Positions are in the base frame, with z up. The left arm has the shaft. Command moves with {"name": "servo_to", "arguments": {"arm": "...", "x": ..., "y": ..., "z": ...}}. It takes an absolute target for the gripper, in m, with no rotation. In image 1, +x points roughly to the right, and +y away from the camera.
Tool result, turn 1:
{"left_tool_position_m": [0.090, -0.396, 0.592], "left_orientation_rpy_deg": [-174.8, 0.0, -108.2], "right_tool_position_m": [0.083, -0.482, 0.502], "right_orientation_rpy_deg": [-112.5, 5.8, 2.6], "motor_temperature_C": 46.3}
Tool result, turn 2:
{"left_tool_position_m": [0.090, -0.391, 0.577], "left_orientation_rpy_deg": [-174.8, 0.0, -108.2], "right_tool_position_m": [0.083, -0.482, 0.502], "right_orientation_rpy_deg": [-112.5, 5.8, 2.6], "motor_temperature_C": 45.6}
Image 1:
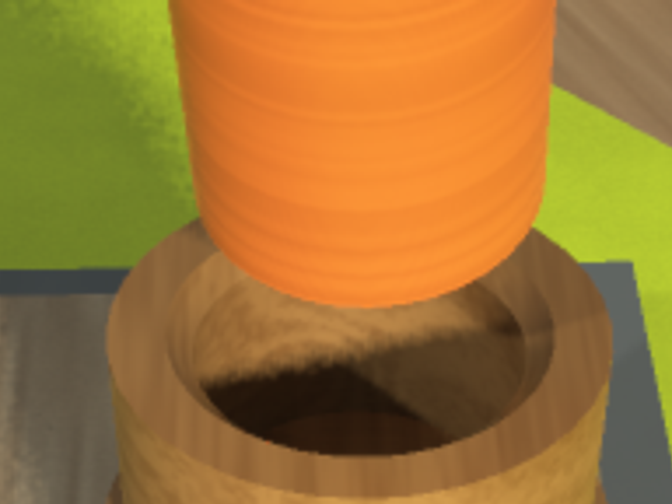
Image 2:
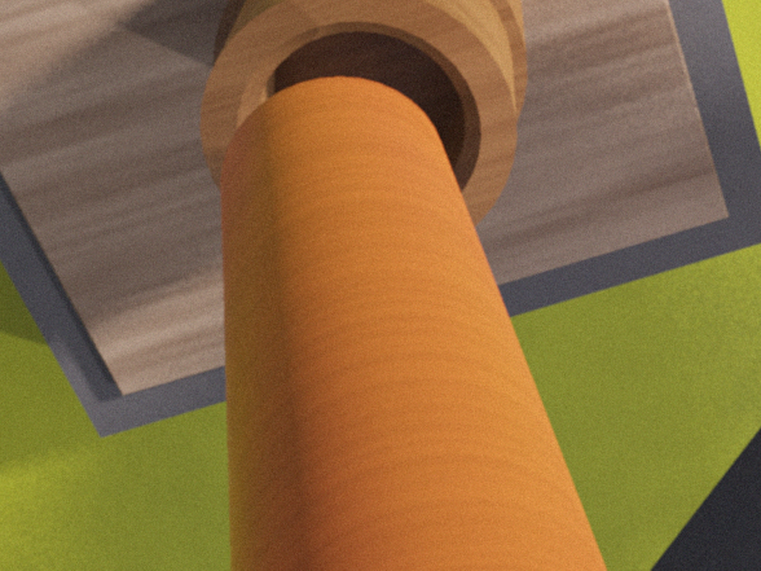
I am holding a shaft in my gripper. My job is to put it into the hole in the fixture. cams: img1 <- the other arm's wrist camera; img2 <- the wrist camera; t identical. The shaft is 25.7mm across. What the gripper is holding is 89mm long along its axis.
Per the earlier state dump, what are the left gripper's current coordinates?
[0.090, -0.391, 0.577]

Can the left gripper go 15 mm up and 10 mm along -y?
{"name": "servo_to", "arguments": {"arm": "left", "x": 0.090, "y": -0.401, "z": 0.592}}

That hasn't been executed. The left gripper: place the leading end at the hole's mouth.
{"name": "servo_to", "arguments": {"arm": "left", "x": 0.089, "y": -0.393, "z": 0.565}}
